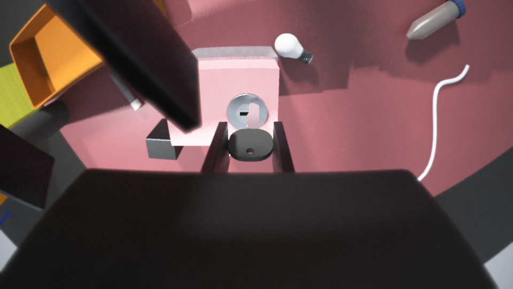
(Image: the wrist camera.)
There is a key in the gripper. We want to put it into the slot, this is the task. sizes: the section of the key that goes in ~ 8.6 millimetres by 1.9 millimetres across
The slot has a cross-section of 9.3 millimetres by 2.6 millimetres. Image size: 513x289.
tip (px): (252, 104)
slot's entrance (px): (246, 113)
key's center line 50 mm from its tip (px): (250, 158)
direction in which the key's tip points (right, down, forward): [0.01, -0.65, 0.76]
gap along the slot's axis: 5 mm
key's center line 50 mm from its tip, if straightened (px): (250, 142)
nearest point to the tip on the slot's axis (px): (246, 116)
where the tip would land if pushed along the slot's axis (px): (252, 101)
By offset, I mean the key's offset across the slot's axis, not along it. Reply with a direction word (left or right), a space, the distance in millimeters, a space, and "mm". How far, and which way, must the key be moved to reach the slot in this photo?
left 3 mm
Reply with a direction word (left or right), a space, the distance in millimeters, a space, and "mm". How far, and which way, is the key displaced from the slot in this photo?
right 3 mm
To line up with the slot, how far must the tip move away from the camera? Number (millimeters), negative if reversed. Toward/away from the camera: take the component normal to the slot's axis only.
9
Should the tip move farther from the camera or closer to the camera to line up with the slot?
farther
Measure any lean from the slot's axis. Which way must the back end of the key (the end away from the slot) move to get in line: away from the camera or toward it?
Toward it
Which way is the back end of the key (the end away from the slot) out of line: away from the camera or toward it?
Away from the camera
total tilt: 11°
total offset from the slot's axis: 10 mm
